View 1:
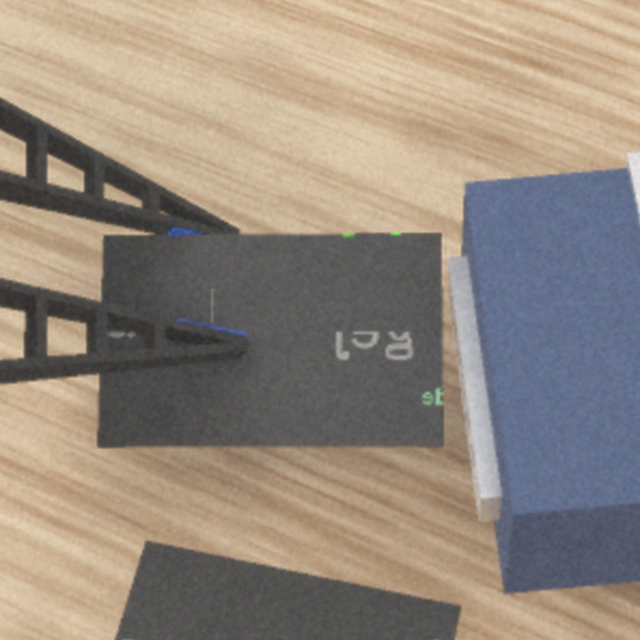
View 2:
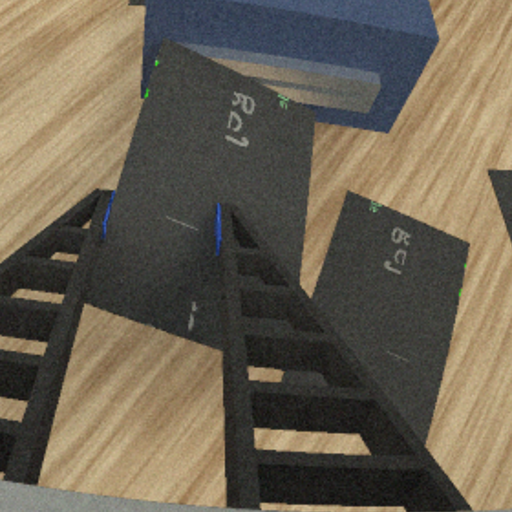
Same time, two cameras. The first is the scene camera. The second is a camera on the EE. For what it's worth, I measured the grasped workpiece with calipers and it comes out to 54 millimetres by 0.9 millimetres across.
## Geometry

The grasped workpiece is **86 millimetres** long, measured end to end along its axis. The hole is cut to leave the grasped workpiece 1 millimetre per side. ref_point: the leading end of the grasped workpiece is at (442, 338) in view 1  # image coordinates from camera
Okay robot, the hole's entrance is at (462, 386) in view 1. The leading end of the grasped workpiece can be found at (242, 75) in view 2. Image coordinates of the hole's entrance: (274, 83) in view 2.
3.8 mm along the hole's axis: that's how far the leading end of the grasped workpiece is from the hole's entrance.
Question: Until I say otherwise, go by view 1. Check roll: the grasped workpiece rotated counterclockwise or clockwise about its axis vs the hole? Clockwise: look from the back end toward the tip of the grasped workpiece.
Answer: clockwise

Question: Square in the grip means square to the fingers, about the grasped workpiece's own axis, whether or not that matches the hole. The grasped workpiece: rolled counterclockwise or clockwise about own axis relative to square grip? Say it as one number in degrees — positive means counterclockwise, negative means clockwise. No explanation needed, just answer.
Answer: -20.0

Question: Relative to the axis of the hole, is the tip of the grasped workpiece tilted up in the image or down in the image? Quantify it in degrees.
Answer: down, 5.0°

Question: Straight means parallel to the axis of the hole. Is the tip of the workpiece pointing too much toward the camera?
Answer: Yes
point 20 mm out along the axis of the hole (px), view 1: (382, 393)
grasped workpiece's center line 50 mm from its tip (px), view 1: (242, 339)
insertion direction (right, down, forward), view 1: [1.00, -0.09, 0.02]
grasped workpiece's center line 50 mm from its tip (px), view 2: (217, 211)
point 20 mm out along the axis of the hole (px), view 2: (274, 131)
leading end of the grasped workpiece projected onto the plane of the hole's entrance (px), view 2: (242, 66)
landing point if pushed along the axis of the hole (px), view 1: (458, 337)

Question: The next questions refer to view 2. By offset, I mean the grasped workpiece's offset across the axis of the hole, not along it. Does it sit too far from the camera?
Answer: No.

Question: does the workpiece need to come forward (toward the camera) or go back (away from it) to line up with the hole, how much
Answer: back, 7.1 mm
